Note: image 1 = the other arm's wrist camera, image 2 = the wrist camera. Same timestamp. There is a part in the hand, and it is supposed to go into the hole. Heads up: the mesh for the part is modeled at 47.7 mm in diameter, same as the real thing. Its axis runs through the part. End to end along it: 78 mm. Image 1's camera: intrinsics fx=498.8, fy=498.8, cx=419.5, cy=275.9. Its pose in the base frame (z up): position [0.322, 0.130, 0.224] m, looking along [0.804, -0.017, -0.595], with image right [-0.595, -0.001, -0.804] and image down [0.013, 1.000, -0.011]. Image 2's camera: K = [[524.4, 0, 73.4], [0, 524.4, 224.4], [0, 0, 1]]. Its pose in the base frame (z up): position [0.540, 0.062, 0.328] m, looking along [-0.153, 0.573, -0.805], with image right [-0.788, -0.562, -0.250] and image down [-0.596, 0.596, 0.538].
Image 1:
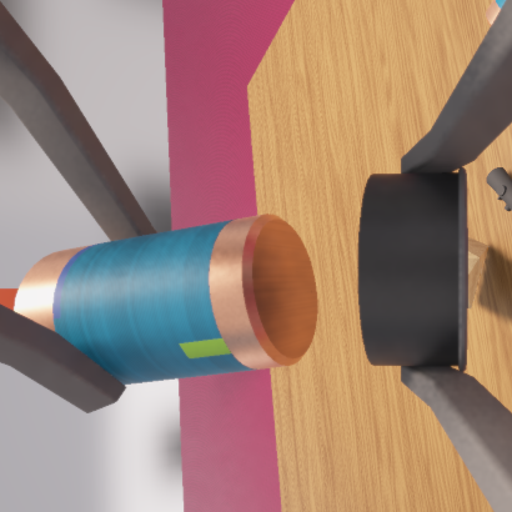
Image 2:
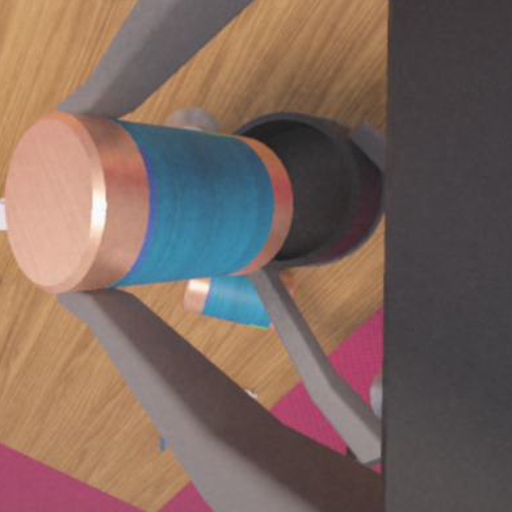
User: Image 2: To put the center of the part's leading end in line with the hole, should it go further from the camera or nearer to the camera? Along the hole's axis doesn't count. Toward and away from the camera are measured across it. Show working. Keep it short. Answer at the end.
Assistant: Image 2: leading end at [233, 206], hole at [275, 190]
Image 1: leading end at [289, 288], hole at [376, 269]
Let g be the gap along the axis, d the offset away from image 2's camera, and s the offset downward in image 2
s ≈ 6.1 mm
In image 2 it looks 12.9 mm out along the axis: 0.4 g + 0.91 d - 0.03 s = 12.9
In image 1 it looks 27.1 mm out along the axis: 0.99 g - 0.1 d + 0.12 s = 27.1
Solving: g = 26.9 mm, d = 2.6 mm
Answer: nearer
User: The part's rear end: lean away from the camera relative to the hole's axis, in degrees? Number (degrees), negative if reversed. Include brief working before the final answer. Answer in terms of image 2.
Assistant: If it were straight, the part would be seen about 28° from end-on
It's seen about 38° from end-on
Its rear end leans 38 - 28 = 10° further from the camera, so its leading end points nearer to the camera
Answer: 10
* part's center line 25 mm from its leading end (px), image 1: [217, 298]
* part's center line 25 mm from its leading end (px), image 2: [183, 205]
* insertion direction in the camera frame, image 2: [0.70, -0.02, 0.71]
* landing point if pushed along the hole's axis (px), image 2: [267, 206]
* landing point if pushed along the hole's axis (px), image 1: [374, 288]
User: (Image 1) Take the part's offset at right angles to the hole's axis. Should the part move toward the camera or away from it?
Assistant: away
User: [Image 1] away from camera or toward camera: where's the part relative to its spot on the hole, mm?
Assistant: toward camera, 3.1 mm
